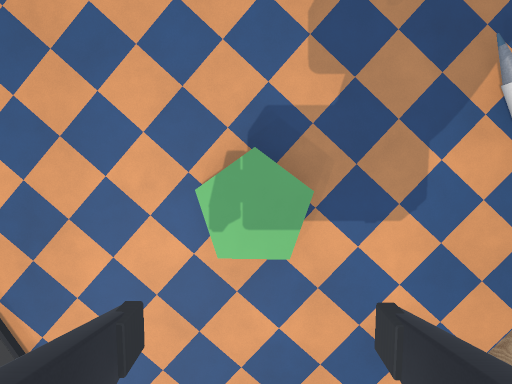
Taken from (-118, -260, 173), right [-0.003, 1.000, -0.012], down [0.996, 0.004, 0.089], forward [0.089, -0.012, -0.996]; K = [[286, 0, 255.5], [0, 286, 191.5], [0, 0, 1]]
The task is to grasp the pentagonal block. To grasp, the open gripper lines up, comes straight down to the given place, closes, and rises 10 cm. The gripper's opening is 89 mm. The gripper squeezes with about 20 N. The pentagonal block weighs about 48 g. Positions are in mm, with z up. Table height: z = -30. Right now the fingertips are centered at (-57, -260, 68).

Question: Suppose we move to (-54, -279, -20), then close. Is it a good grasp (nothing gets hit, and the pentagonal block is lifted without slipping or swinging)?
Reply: No.

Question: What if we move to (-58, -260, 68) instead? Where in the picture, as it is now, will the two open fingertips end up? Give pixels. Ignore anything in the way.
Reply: (144, 321) and (374, 322)

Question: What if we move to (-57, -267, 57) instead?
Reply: (137, 310) and (348, 312)

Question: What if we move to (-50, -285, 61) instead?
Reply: (90, 329) and (304, 331)

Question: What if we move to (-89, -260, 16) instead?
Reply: (179, 219) and (339, 219)
